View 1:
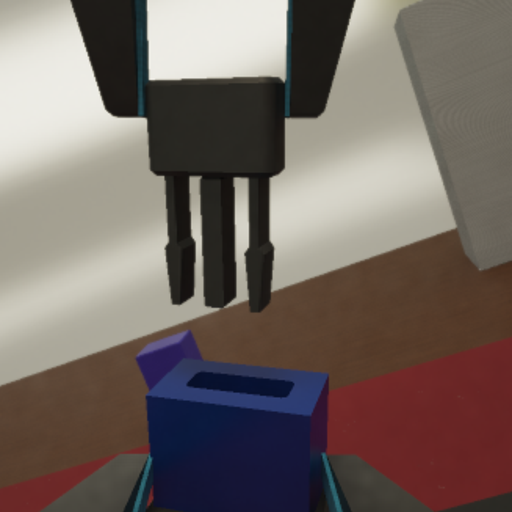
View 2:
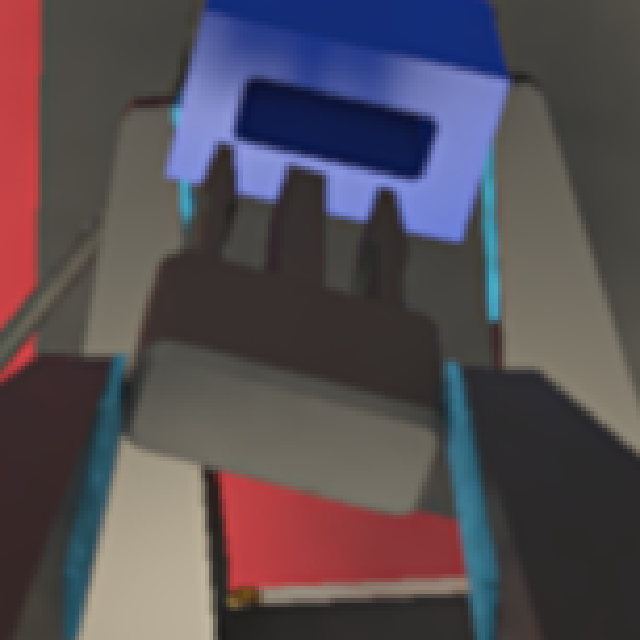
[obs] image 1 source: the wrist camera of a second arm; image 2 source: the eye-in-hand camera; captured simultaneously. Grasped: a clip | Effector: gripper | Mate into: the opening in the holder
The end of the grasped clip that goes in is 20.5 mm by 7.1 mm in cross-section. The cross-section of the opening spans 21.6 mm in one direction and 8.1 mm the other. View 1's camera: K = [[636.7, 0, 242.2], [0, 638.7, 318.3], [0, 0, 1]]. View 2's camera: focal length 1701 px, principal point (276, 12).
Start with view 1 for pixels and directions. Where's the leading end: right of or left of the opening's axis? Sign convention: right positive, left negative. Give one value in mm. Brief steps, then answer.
Leading end at (220, 303), opening at (240, 384)
Gap along the axis ≈ 17.3 mm
Pushed straight in, it lands at (223, 383)
Its miss has a component of 17.0 px left
Scale that way ≈ 4.84 px/mm
Offset = 17.0 / 4.84 = 3.5 mm
Final answer: -3.5
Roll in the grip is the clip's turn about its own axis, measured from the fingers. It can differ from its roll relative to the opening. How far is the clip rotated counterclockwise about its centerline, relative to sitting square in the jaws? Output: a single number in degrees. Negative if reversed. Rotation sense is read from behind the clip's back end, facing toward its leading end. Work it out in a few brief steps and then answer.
Across its leading end, its midline runs from (178, 299) to (265, 307)
Square in the fingers, that would run from (174, 302) to (267, 303)
So it's rolled about 15° clockwise
Final answer: -15
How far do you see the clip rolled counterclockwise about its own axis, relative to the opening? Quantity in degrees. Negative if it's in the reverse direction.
-3
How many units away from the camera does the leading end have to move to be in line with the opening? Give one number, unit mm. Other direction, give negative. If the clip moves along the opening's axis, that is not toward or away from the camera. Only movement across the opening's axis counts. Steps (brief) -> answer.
View 1: leading end at (220, 303), opening at (240, 384)
View 2: leading end at (298, 196), opening at (335, 129)
Let g be the gap along the axis, d the offset away from view 1's camera, and s the offset to the right in view 1
s ≈ -3.5 mm
In view 1 it looks 16.0 mm out along the axis: 0.91 g + 0.42 d + 0.01 s = 16.0
In view 2 it looks 6.7 mm out along the axis: 0.4 g - 0.91 d - 0.09 s = 6.7
Solving: g = 17.3 mm, d = 0.6 mm
Final answer: -0.6
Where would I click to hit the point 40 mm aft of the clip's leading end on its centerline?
(214, 88)
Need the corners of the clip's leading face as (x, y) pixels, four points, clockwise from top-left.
(170, 304), (185, 294), (270, 302), (259, 313)
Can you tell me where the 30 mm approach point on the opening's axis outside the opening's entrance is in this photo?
(237, 240)
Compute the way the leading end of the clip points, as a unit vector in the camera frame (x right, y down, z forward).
[0.02, 0.95, 0.33]
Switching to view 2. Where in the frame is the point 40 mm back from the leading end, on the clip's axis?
(284, 425)
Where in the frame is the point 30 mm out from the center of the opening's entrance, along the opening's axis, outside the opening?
(333, 261)
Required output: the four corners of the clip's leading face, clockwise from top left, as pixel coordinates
(217, 140), (398, 190), (377, 251), (198, 202)
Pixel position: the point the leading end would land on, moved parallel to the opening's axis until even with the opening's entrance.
(302, 126)
